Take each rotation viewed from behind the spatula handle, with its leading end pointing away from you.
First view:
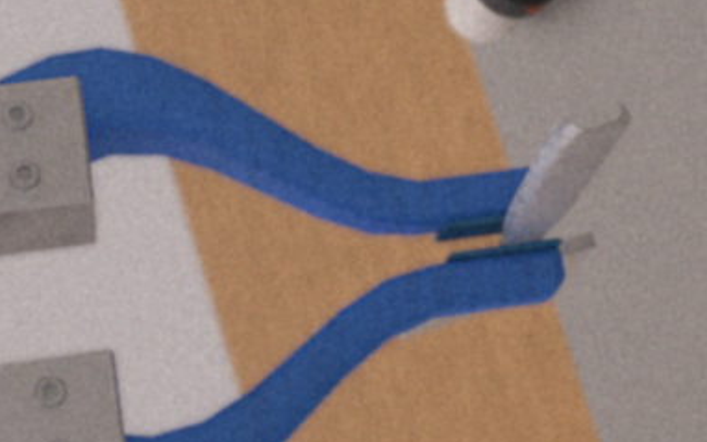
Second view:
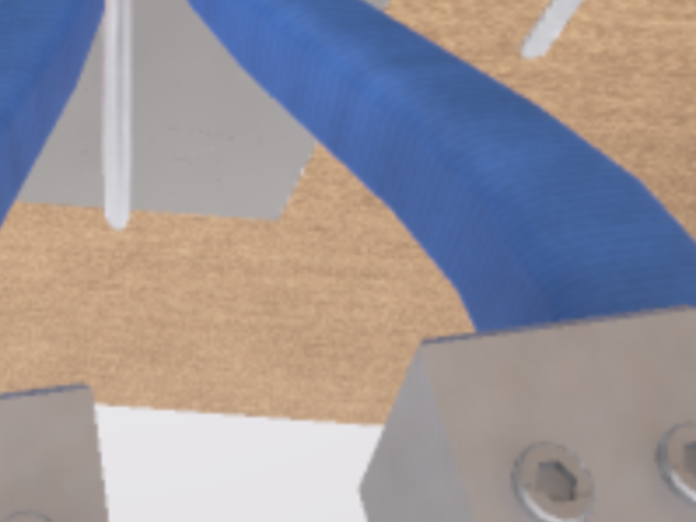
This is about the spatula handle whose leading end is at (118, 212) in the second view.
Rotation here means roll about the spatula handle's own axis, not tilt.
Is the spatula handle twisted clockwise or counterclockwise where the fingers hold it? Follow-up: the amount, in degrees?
Clockwise, 10°
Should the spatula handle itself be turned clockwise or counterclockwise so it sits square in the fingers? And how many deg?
Counterclockwise, 10°
